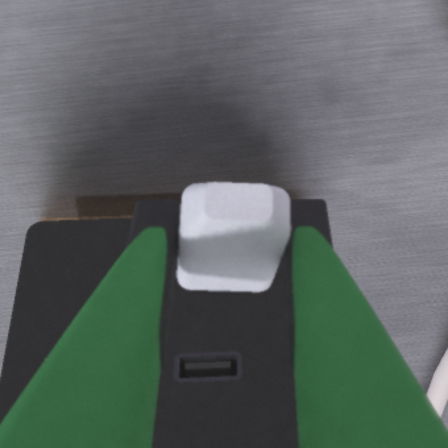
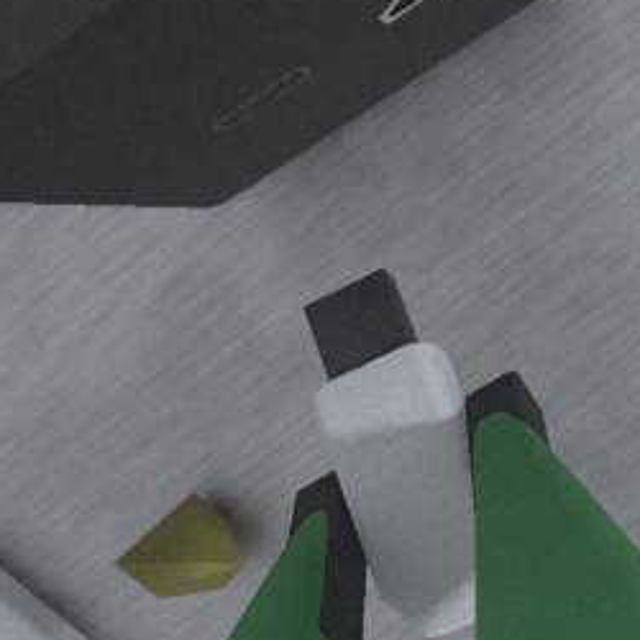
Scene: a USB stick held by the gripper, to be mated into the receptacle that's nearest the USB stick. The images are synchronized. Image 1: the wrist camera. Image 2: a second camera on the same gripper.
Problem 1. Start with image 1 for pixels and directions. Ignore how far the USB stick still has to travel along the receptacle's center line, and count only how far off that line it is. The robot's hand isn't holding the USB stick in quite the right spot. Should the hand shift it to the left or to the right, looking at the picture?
It should shift it to the left.
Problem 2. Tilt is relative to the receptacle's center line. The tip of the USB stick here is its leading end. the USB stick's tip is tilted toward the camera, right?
no
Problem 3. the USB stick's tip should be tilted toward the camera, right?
yes
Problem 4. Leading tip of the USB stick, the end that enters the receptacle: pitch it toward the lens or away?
Toward the lens
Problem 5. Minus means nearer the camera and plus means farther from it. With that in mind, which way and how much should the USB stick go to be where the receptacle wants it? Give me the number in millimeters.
-1.6 mm
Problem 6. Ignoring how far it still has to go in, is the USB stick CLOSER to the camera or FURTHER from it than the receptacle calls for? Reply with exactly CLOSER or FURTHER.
FURTHER
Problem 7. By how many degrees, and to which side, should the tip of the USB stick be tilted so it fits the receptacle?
4° to the right
